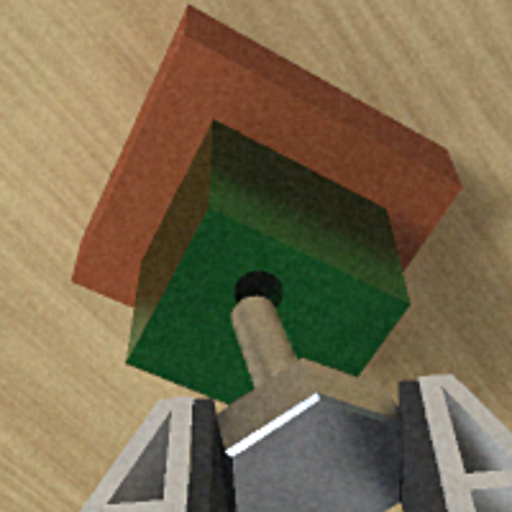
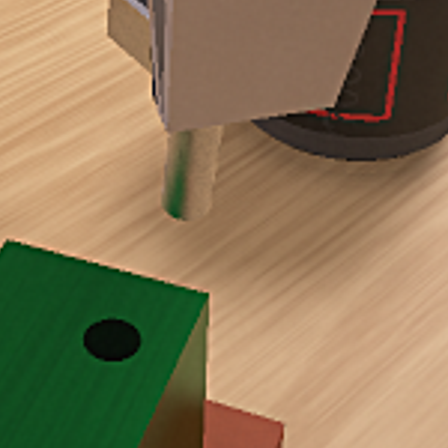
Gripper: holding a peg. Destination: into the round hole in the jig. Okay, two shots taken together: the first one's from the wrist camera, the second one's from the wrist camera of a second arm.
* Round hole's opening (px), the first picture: (258, 292)
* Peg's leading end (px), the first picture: (253, 316)
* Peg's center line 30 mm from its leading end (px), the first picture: (309, 456)
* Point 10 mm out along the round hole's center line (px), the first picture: (259, 328)
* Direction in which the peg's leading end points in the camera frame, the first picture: [-0.25, -0.61, 0.75]
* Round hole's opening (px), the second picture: (112, 339)
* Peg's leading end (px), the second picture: (185, 201)
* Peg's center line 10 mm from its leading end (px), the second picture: (193, 144)
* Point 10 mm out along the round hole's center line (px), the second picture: (110, 282)
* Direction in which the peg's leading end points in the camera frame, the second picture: [0.00, 0.72, 0.69]
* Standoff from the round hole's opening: 21.4 mm
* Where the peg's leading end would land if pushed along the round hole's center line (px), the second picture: (182, 329)
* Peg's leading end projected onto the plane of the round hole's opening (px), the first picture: (252, 237)
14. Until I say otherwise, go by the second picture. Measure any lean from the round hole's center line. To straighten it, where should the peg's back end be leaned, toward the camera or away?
It should be leaned away from the camera.
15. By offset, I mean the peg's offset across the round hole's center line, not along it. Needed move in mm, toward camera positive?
2.2 mm
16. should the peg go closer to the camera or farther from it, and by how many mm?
closer to the camera, 2.2 mm
